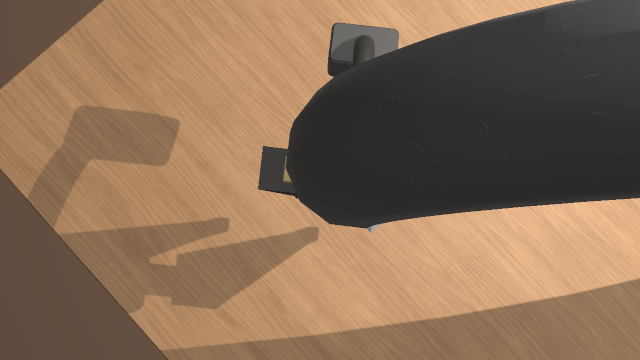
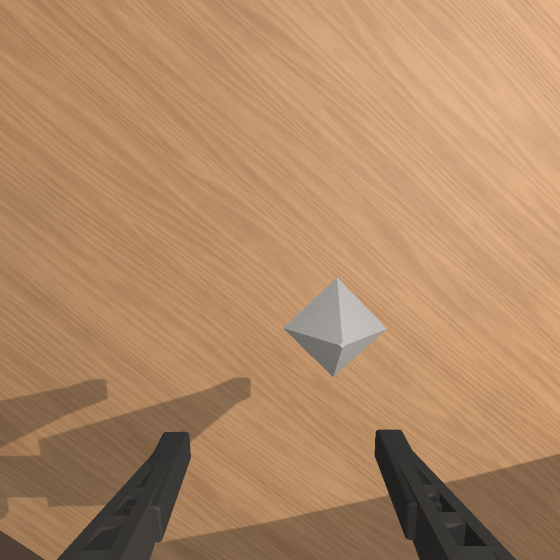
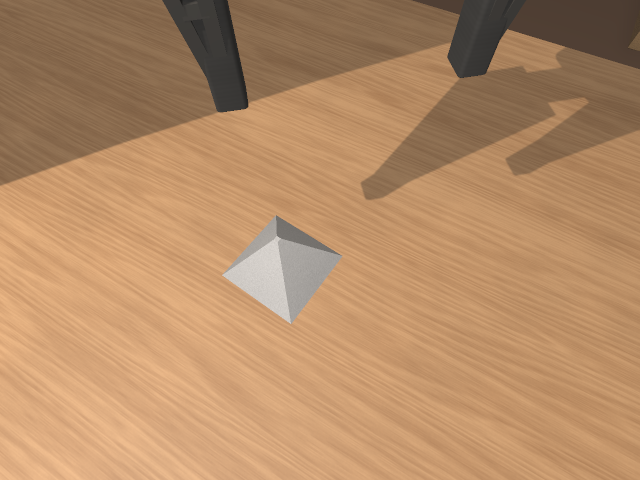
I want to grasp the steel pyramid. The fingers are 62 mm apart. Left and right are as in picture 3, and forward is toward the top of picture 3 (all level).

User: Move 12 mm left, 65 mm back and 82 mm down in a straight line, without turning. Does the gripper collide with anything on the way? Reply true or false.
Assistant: false
